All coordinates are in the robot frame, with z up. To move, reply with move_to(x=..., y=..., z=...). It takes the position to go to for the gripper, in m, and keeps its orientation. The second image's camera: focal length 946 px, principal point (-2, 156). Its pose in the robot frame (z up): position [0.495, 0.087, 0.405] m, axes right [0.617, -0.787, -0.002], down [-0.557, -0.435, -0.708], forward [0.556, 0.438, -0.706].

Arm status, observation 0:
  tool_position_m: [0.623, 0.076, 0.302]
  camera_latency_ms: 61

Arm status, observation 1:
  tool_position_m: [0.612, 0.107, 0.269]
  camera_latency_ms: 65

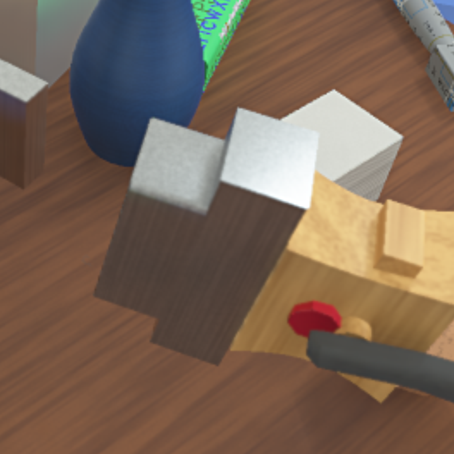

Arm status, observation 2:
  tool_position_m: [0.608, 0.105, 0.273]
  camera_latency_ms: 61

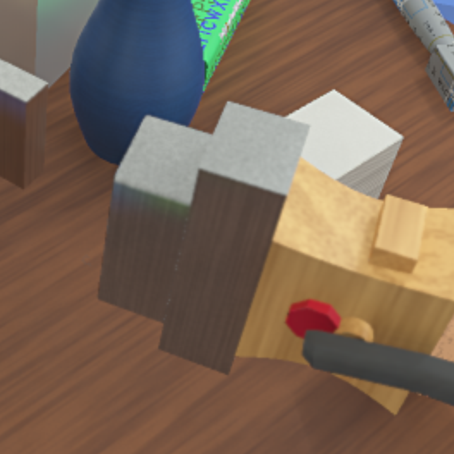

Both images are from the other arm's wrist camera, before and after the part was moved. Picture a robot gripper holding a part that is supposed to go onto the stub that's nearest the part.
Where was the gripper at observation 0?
[0.623, 0.076, 0.302]
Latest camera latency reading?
61 ms
